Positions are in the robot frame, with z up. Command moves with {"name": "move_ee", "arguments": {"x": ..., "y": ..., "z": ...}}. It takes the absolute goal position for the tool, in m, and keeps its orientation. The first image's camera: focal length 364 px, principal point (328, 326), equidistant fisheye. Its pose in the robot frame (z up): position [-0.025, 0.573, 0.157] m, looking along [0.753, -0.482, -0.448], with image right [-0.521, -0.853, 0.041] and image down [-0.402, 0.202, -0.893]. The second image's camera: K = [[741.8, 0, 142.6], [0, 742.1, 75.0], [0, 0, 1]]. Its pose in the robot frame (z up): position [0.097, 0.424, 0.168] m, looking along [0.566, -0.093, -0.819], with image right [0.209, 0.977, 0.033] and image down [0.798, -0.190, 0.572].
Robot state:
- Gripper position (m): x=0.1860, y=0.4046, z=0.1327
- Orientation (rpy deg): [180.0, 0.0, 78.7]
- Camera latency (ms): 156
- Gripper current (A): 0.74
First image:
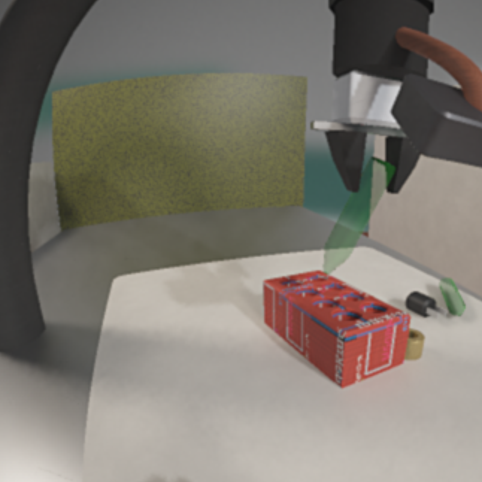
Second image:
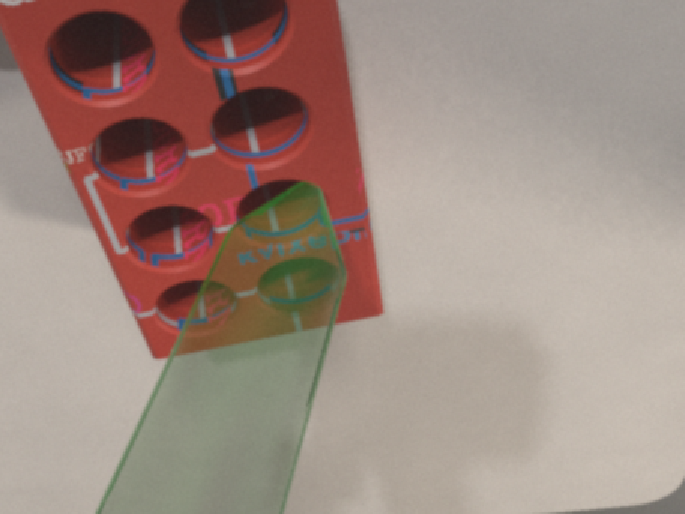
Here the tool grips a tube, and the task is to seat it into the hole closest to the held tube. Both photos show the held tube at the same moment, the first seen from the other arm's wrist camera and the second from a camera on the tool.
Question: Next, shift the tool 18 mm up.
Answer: {"name": "move_ee", "arguments": {"x": 0.1860, "y": 0.4046, "z": 0.1507}}
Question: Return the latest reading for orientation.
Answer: [180.0, 0.0, 78.7]
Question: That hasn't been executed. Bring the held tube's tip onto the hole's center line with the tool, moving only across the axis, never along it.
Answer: {"name": "move_ee", "arguments": {"x": 0.1923, "y": 0.3995, "z": 0.1327}}
